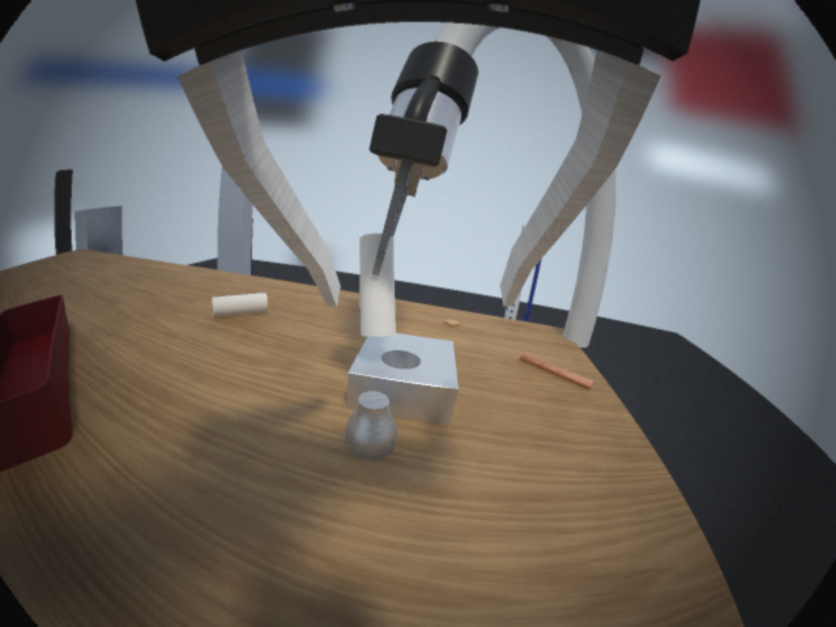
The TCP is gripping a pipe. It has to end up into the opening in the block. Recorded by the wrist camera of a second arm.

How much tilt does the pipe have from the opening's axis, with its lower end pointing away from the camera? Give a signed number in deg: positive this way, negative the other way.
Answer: -19.7

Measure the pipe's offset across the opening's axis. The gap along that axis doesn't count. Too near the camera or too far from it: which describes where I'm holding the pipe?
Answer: Too near the camera.

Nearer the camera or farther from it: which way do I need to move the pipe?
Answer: Farther from it.

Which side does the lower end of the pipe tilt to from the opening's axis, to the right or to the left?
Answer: Right

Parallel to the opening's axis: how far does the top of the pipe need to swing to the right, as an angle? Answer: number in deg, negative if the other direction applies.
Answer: +8.0
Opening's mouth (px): (401, 359)
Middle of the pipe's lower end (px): (378, 335)
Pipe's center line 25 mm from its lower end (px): (377, 299)
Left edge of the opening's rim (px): (381, 356)
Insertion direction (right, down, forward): [-0.13, 0.94, 0.31]
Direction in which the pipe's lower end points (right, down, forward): [0.03, 1.00, -0.02]
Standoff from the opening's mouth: 20 mm
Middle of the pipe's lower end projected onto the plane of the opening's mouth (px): (376, 360)
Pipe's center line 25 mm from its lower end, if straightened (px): (381, 301)
